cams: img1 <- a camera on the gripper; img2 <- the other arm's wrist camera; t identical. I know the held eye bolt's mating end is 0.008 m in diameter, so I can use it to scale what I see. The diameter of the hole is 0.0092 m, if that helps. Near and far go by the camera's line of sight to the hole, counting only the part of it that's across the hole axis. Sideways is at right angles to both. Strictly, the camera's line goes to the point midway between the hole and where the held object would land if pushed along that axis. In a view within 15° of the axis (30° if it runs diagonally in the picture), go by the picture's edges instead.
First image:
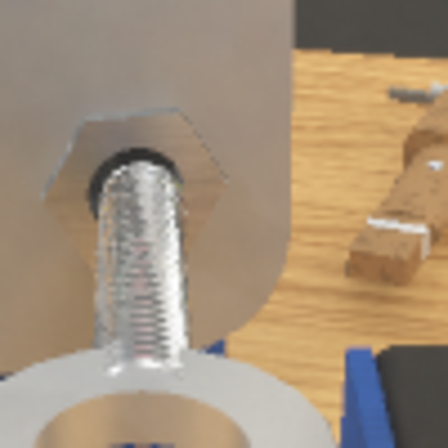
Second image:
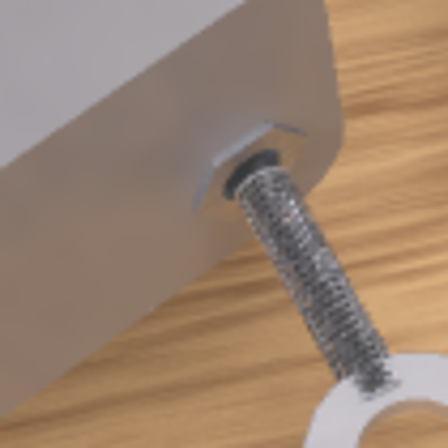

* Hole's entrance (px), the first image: (136, 192)
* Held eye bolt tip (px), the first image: (141, 199)
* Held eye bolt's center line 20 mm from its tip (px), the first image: (141, 312)
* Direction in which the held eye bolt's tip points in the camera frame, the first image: [0.00, -0.47, 0.89]
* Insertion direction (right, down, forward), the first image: [-0.18, -0.41, 0.90]
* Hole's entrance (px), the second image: (251, 175)
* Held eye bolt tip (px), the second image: (261, 183)
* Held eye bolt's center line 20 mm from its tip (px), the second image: (333, 312)
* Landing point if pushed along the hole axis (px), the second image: (253, 174)
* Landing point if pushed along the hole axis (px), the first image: (138, 191)
